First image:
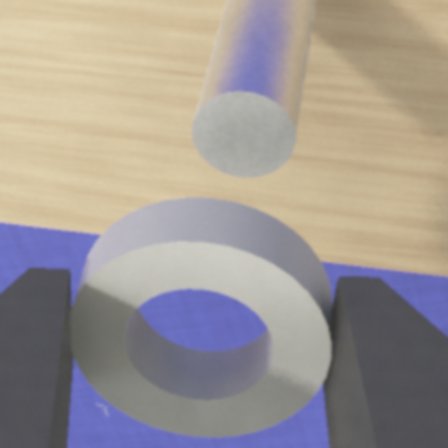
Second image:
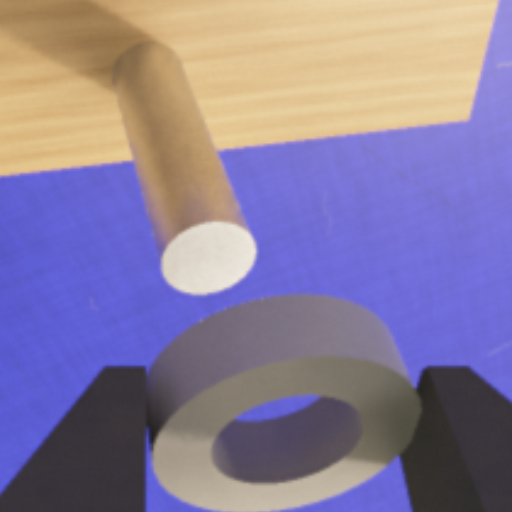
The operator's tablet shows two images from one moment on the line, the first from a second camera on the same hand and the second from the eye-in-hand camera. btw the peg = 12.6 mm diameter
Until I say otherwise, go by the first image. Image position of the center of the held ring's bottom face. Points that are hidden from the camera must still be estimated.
[206, 298]
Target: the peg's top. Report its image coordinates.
[243, 135]
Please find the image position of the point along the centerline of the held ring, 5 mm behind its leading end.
[201, 329]
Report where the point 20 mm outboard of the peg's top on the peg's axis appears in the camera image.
[220, 242]
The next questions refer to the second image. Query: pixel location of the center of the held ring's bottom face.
[268, 378]
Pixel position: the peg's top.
[208, 259]
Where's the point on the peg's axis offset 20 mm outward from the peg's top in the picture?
[249, 379]
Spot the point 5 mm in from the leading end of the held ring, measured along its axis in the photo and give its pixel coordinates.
[280, 419]
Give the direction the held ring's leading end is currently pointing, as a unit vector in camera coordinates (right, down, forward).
[-0.13, -0.64, 0.76]
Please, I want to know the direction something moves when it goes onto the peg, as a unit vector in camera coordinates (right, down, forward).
[-0.17, -0.60, 0.79]
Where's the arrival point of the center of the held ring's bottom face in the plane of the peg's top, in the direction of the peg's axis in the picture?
[216, 230]
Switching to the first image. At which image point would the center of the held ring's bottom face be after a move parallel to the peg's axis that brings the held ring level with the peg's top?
[234, 166]
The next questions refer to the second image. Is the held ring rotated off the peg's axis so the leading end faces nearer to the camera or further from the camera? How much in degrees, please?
nearer, 2°
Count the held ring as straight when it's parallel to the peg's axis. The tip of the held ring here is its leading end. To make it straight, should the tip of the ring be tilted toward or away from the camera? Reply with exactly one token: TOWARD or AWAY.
AWAY
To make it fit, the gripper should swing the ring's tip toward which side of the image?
Left
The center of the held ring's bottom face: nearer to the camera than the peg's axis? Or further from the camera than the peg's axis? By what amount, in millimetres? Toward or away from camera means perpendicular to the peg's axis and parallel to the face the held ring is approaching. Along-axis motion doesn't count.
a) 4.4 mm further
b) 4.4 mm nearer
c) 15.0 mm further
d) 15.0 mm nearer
b
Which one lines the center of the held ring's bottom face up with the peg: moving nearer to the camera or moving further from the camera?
further
